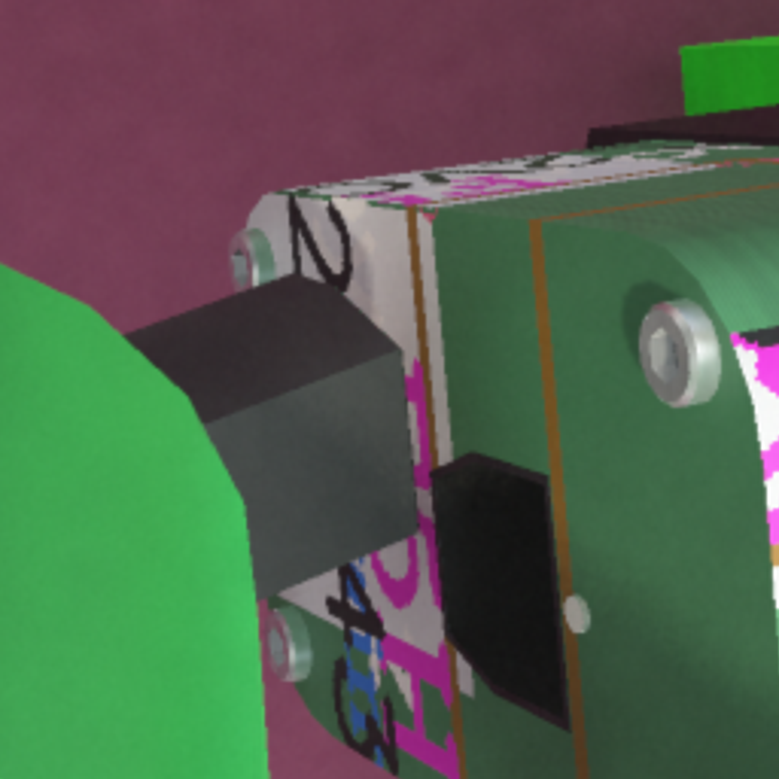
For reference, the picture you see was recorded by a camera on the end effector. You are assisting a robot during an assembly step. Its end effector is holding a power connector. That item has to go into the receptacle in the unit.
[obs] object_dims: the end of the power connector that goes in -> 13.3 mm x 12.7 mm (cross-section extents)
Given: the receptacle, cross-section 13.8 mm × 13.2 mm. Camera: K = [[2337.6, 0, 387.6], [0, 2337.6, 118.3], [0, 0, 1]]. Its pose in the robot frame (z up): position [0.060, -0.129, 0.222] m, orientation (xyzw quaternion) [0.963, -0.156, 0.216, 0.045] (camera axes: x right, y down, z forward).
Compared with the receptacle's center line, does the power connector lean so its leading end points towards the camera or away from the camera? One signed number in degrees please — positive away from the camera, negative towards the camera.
-3
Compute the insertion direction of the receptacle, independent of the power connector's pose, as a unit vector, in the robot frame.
[0.98, -0.22, 0.00]
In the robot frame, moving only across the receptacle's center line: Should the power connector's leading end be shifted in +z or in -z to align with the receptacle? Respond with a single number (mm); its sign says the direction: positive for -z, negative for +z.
-3.9
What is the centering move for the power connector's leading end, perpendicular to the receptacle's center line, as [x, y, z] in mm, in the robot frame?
[-2.5, -11.4, 3.9]
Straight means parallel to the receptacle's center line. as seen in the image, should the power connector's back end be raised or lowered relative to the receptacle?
it should be raised.
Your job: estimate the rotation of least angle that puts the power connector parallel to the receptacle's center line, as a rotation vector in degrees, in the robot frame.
[0, 1, -11]
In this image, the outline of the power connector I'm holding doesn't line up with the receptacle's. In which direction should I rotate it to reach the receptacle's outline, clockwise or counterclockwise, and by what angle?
Counterclockwise, 22°.
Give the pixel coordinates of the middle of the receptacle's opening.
[495, 577]
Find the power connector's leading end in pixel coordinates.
[356, 385]
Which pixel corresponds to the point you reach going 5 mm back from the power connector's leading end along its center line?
[279, 415]
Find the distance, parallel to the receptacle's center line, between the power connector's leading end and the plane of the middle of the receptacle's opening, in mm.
5.9 mm
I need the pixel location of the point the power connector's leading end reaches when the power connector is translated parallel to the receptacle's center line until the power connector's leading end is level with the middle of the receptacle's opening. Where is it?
[447, 369]
